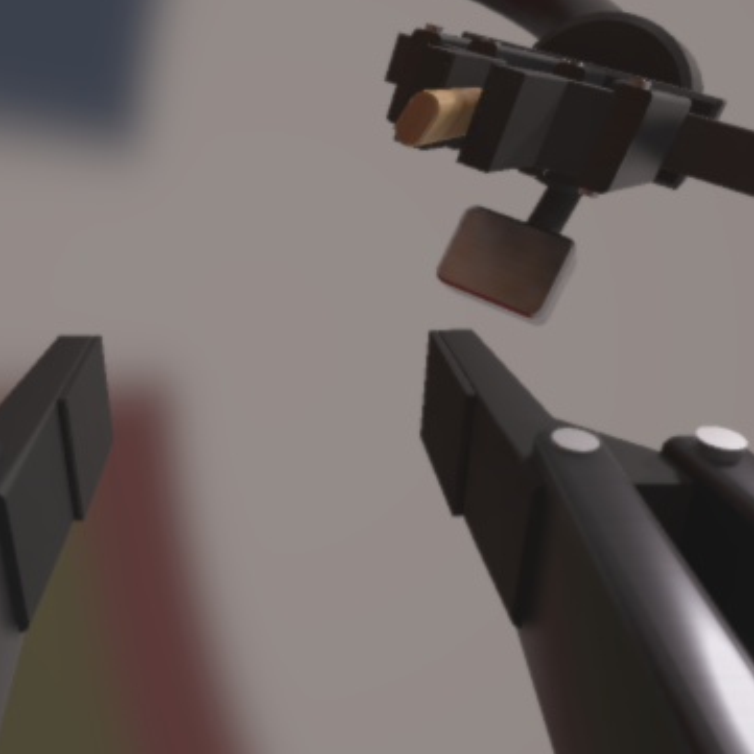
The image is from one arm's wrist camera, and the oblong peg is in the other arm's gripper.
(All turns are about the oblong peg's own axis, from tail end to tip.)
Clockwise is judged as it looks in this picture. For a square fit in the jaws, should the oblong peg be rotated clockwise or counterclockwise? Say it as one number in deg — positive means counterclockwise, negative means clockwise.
17
